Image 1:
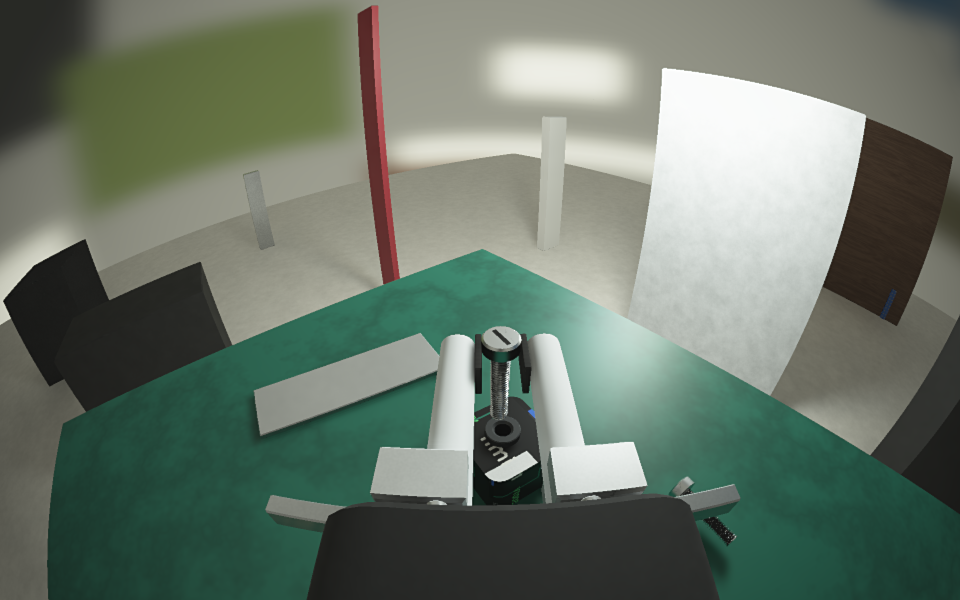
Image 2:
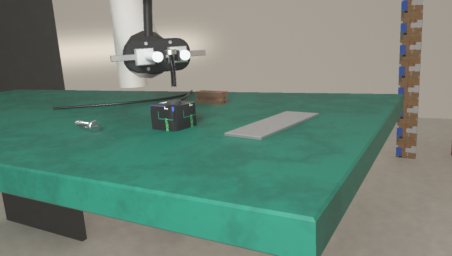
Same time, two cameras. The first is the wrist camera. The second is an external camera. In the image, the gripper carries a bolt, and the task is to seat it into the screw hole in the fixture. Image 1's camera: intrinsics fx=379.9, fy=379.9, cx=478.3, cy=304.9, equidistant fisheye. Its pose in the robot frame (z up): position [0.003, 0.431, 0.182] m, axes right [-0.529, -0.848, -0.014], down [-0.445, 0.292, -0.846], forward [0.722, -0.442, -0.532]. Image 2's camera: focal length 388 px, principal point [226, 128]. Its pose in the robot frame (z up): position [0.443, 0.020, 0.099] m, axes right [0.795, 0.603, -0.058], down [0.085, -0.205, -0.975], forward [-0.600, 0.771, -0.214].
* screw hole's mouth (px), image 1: [502, 428]
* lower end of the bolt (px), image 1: [498, 414]
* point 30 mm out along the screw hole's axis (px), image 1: [504, 385]
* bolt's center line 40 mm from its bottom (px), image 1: [501, 347]
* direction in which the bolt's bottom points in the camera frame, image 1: [0.01, 0.83, 0.56]
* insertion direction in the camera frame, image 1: [0.01, 0.85, 0.53]
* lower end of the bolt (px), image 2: [174, 86]
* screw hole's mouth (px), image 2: [174, 100]
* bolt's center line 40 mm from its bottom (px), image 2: [170, 54]
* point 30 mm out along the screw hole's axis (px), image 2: [171, 76]
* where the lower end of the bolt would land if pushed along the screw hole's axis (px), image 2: [175, 99]
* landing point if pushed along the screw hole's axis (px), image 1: [497, 435]
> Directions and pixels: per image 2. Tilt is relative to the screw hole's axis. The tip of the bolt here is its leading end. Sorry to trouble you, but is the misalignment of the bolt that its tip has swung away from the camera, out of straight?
No
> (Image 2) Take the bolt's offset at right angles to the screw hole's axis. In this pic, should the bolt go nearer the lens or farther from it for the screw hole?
Nearer
